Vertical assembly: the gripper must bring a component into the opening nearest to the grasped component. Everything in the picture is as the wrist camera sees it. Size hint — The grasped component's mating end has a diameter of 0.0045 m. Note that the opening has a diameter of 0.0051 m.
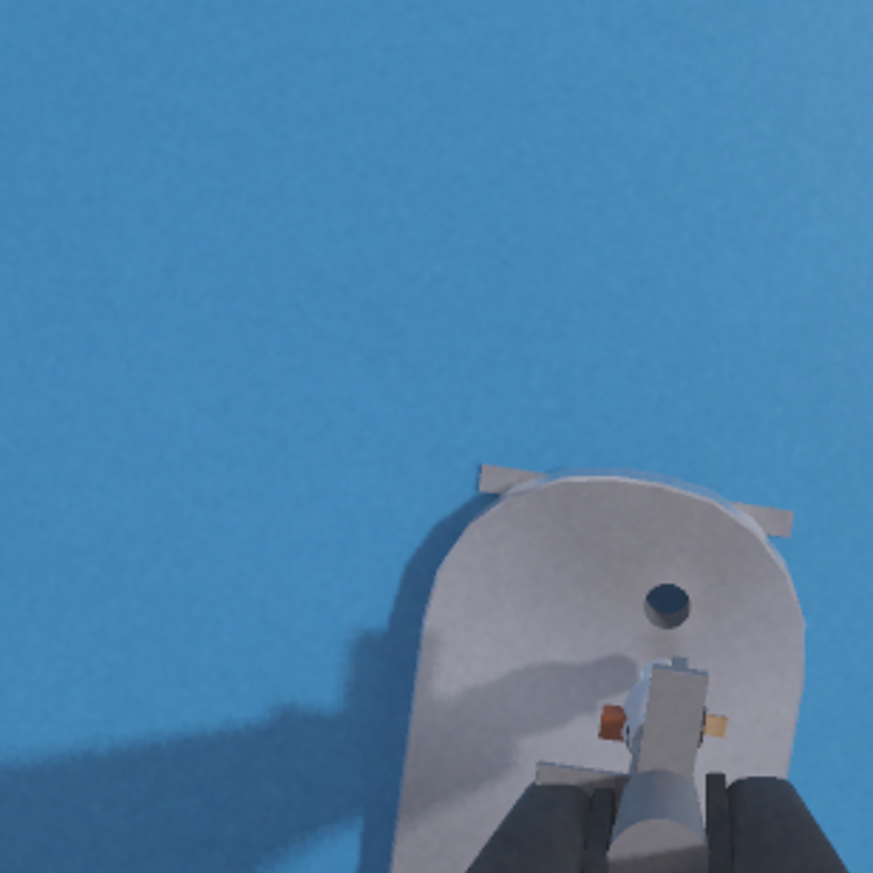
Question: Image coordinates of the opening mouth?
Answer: (667, 606)
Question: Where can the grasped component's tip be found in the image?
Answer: (662, 678)
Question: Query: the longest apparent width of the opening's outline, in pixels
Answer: 47 px
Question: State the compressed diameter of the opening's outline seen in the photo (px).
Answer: 45 px
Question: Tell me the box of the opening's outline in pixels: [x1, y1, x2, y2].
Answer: [643, 583, 690, 629]
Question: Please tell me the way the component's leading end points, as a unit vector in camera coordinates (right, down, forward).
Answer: [0.00, -0.16, 0.99]
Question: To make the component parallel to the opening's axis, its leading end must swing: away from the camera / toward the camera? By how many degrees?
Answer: 0°
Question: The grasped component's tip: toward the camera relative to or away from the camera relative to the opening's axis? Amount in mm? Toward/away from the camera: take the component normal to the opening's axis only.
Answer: away, 6.0 mm
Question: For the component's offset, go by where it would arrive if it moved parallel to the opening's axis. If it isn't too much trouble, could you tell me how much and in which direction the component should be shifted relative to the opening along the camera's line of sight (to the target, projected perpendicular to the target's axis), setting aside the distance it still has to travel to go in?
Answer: 6.0 mm toward the camera
